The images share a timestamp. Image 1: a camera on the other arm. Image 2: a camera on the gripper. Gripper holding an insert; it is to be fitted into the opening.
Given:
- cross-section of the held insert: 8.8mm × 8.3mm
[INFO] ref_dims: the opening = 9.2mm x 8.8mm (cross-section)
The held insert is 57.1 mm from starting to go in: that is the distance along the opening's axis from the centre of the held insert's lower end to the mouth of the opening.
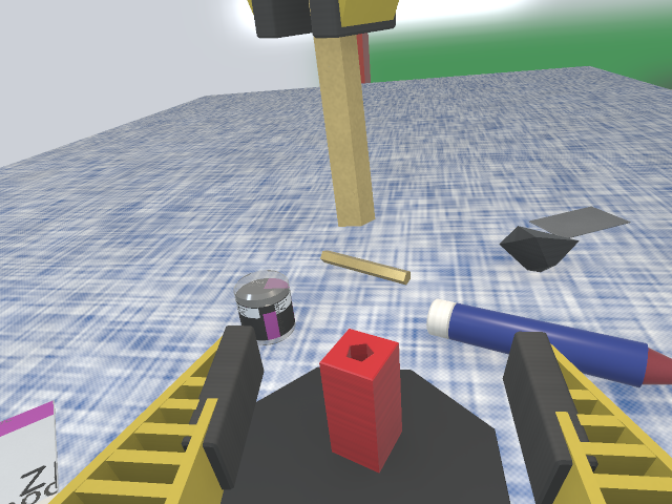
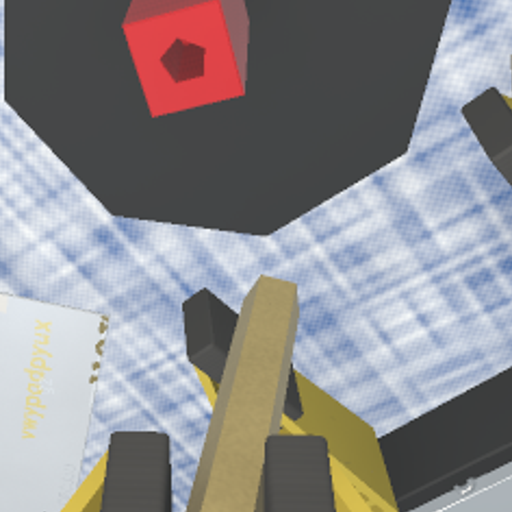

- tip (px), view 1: (355, 221)
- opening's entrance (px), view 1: (359, 351)
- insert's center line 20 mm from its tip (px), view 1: (344, 131)
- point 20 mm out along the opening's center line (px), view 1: (355, 301)
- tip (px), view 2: (273, 299)
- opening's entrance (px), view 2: (184, 61)
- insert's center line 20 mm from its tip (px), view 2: (255, 378)
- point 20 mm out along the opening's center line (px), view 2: (175, 104)
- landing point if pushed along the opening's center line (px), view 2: (272, 131)
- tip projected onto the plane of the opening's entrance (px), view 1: (369, 404)
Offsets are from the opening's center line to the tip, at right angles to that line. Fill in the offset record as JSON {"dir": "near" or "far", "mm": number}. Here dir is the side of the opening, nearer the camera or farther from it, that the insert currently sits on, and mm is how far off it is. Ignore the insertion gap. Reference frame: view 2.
{"dir": "far", "mm": 13.7}
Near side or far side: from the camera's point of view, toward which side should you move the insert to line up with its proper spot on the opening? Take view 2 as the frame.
Near side
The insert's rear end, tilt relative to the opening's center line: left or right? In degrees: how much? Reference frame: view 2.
left, 7°
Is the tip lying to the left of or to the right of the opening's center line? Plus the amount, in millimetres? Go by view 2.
right, 19.0 mm
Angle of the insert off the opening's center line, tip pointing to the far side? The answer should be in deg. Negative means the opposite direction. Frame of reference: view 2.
3
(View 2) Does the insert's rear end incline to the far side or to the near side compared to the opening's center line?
near side
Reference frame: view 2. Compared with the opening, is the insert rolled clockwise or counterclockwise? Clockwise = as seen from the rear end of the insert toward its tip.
counterclockwise
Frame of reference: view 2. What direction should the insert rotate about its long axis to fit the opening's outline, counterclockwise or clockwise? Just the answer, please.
clockwise
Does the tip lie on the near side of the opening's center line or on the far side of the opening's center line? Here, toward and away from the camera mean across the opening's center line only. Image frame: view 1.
near side
